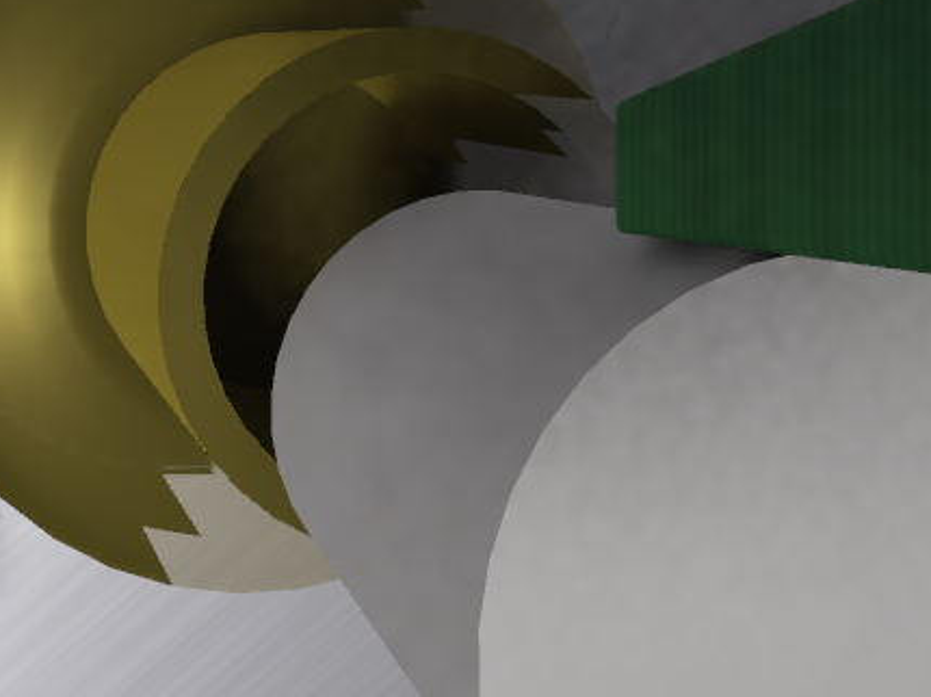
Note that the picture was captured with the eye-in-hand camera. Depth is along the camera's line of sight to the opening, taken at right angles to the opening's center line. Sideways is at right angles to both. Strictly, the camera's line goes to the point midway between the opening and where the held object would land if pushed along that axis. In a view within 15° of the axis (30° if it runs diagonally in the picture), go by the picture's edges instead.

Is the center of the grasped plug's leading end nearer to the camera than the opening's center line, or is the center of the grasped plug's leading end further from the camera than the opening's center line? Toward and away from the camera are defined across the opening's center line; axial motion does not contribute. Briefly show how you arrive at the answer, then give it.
Leading end at (478, 403), opening at (419, 291)
Gap along the axis ≈ 6.4 mm
Pushed straight in, it lands at (442, 380)
Its miss has a component of 61.3 px further from the camera
Scale that way ≈ 16.03 px/mm
Offset = 61.3 / 16.03 = 3.8 mm
Answer: further
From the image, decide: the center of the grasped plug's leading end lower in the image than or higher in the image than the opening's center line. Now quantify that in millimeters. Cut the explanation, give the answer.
4.1 mm lower
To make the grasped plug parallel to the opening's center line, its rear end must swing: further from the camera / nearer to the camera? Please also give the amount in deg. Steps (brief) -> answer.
Leading end at (478, 403)
30 mm back along its center line: (758, 577)
If it were straight, that would be at (748, 567)
The difference has a component of 13.5 px further from the camera
At about 24.13 px/mm, that's 13.5 / 24.13 = 0.6 mm
Its rear end leans asin(0.6 / 30) = 1° that way, so its leading end points nearer to the camera
Answer: 1° nearer
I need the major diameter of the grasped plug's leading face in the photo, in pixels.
428
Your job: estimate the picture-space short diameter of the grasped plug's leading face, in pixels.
400
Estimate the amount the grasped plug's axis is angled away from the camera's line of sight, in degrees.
24
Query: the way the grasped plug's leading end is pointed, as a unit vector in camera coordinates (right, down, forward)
[-0.17, -0.01, 0.99]
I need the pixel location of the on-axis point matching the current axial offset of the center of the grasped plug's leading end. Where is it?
(454, 307)
